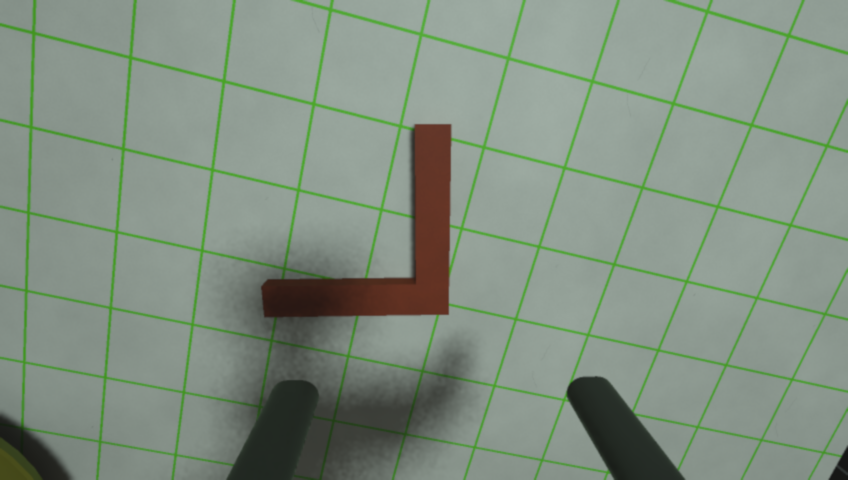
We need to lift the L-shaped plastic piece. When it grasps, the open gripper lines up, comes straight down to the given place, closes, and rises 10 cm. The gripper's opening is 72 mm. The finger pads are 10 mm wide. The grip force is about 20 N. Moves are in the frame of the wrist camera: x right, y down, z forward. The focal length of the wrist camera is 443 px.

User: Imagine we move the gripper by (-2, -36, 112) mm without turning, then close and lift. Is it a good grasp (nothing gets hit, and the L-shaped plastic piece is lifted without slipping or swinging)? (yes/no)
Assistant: yes
